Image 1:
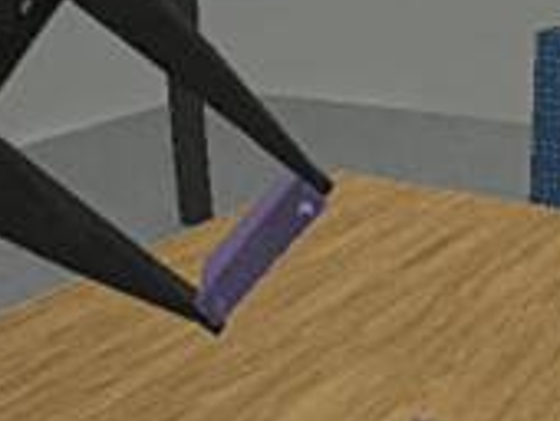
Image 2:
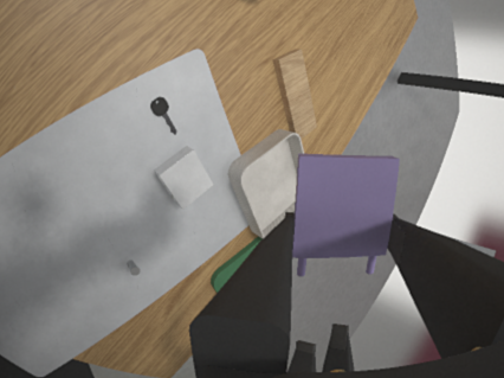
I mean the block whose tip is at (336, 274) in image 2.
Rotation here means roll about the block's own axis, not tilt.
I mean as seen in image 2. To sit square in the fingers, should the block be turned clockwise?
yes
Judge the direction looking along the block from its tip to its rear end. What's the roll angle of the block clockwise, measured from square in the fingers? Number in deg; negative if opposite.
4.2
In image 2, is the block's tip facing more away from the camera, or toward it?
away
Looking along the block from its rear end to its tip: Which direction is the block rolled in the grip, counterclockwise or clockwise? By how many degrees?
4.2° counterclockwise
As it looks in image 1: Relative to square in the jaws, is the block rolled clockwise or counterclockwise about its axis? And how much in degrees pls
4.2° clockwise
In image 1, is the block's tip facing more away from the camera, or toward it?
toward
